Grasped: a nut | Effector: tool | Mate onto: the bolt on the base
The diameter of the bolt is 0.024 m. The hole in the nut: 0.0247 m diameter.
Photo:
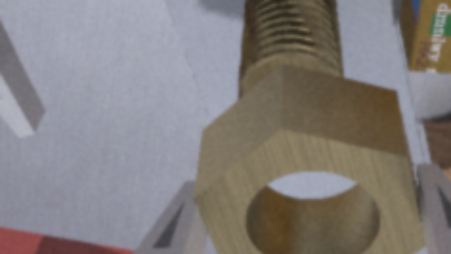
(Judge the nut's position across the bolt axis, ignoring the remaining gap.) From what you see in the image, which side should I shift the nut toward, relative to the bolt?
The left
